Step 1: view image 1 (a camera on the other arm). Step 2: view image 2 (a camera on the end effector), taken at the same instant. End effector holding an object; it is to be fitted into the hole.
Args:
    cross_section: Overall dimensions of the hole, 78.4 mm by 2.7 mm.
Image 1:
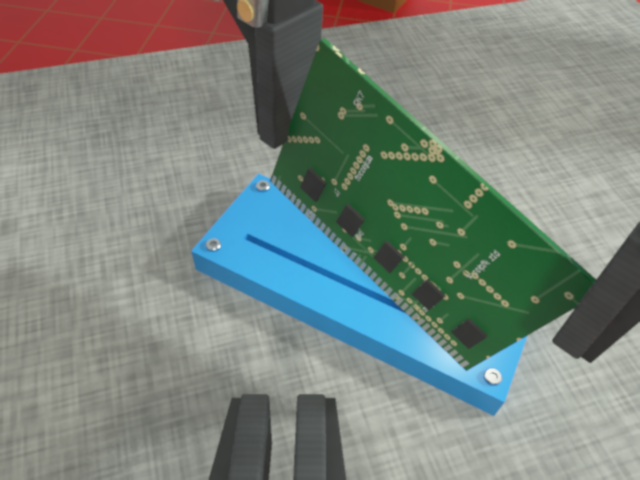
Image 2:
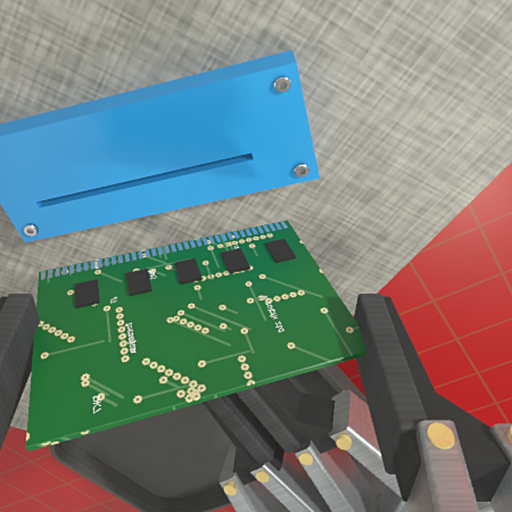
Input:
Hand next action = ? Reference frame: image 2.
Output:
Swing the object's back end 15° left and 7° to the far side, pivoting on its leading end. Twist it 13° counterclockwise, as seen from its back end. Move the object 13.1 mm left and 4.3 mm to the near side. Then push it straight in.

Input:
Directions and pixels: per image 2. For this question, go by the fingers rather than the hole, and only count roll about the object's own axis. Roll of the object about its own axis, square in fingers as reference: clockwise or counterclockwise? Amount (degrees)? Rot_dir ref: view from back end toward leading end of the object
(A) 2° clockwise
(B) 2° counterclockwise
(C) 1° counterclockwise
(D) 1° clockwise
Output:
B
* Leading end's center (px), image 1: (365, 271)
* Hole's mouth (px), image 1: (344, 281)
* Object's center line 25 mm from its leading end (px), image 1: (400, 227)
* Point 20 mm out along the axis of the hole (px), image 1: (349, 244)
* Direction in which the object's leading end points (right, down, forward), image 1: [-0.28, 0.48, 0.83]
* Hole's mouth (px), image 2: (141, 181)
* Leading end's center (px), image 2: (170, 246)
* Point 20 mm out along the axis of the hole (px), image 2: (132, 217)
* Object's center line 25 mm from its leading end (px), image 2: (187, 302)
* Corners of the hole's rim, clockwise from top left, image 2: (37, 201), (249, 153), (251, 159), (41, 207)
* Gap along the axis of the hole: 25.0 mm
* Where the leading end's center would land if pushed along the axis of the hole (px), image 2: (177, 197)
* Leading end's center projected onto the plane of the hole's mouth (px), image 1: (357, 316)
